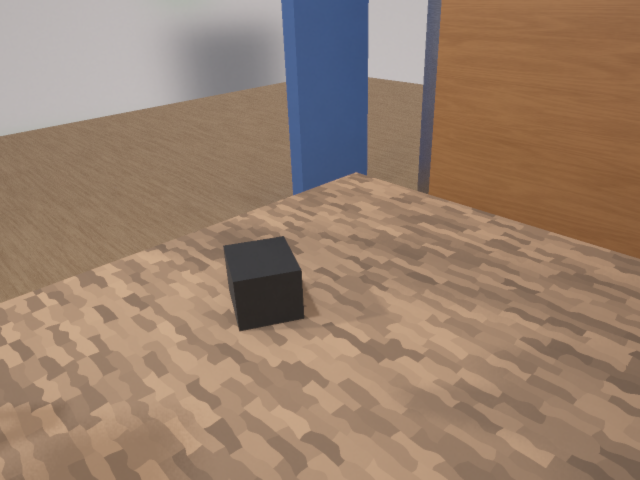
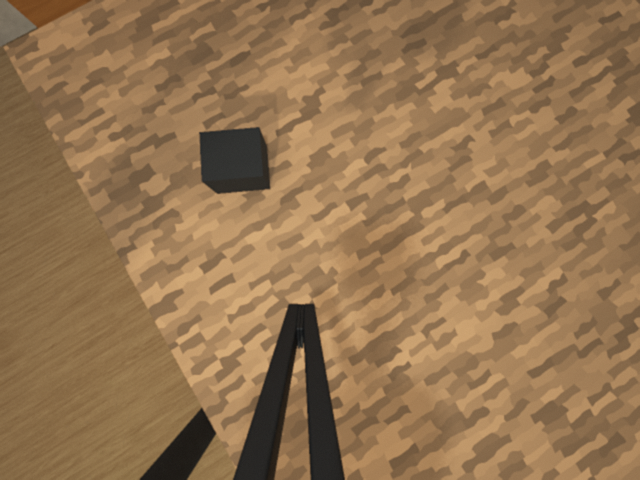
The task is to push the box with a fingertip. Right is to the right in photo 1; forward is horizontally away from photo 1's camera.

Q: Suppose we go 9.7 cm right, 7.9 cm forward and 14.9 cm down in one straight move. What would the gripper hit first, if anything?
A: Nothing
